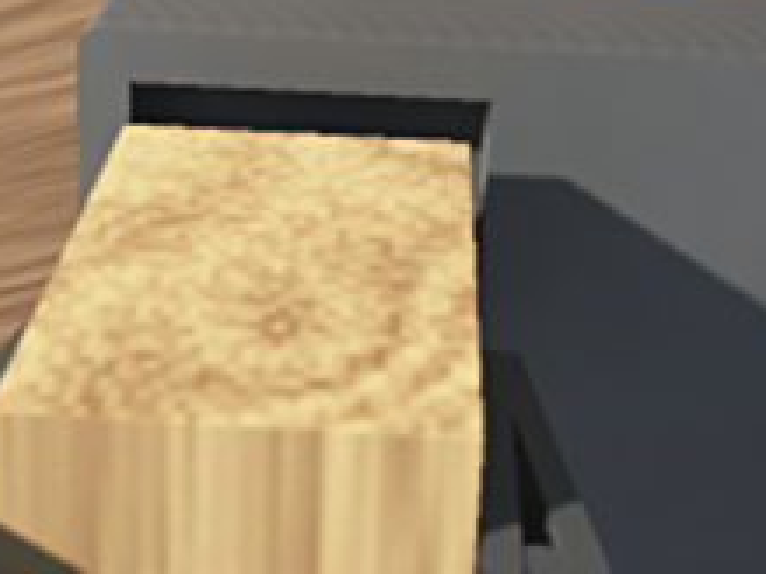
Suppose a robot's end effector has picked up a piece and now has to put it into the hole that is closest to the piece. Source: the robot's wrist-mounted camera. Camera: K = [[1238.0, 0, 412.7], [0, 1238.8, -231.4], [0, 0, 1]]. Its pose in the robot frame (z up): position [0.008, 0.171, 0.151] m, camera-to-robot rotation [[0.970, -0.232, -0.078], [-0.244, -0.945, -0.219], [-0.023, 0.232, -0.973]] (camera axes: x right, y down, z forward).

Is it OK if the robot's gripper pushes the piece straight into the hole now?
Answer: Yes. It's lined up and straight, so push it straight in.
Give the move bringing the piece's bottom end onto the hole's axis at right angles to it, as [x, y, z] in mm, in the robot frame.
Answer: [0.7, -0.2, 0.0]
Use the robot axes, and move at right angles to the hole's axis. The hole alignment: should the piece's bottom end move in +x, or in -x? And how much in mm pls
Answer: 1 mm +x
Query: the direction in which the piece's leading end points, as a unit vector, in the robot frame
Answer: [0.00, 0.00, -1.00]
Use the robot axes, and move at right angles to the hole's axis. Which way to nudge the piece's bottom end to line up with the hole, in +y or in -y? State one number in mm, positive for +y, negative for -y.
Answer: 0
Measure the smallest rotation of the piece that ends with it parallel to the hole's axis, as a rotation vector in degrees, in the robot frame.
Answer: [0, 0, 0]
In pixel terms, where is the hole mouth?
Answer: (305, 250)
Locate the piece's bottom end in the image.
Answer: (292, 285)
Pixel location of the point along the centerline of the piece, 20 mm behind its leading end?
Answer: (267, 422)
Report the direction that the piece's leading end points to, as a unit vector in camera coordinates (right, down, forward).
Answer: [0.02, -0.23, 0.97]
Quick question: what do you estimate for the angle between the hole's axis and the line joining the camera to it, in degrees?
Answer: 35.1
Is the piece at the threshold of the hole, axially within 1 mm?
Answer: No
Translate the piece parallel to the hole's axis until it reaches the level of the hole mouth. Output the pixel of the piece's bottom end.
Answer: (299, 250)
